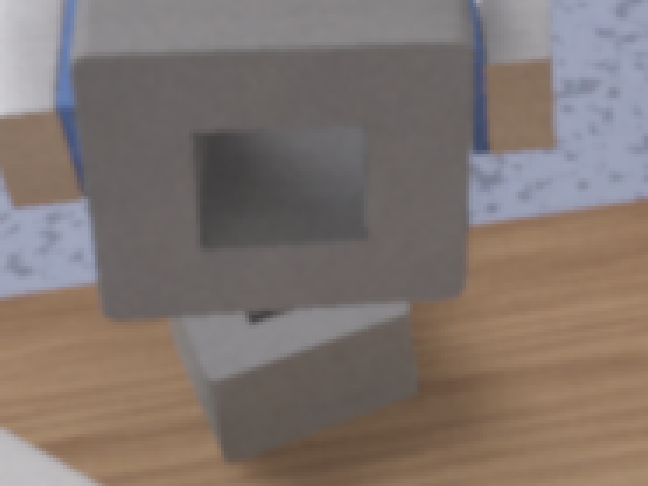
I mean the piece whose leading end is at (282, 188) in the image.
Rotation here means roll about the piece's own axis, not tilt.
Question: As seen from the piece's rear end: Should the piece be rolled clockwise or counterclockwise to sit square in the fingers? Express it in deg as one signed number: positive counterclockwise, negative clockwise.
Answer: -5
